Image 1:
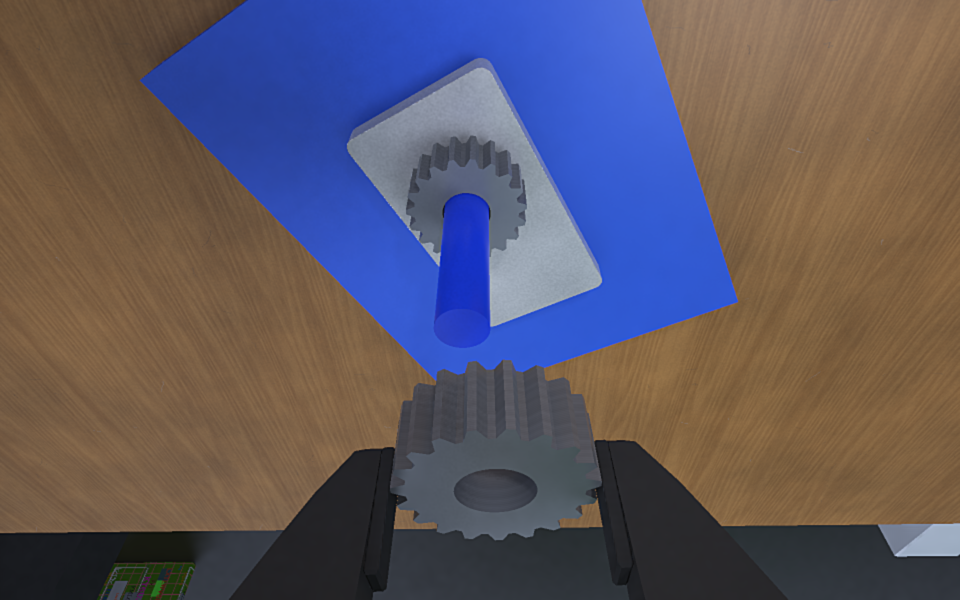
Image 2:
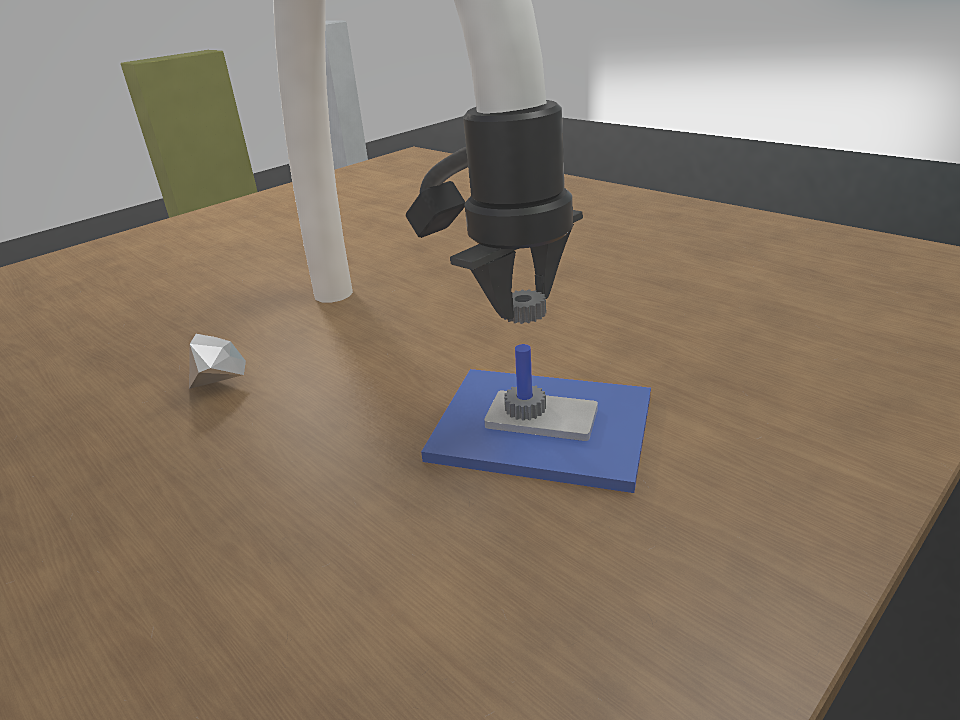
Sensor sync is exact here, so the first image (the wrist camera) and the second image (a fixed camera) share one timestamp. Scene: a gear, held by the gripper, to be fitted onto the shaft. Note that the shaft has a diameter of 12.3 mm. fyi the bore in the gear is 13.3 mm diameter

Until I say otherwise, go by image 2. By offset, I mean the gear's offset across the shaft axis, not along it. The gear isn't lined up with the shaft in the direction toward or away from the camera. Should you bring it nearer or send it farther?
Nearer

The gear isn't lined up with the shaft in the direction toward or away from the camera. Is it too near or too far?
Too far

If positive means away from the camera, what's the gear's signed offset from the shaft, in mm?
+7 mm

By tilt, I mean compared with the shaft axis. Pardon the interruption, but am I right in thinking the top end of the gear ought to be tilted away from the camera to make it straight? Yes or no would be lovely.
No

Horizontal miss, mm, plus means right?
2 mm
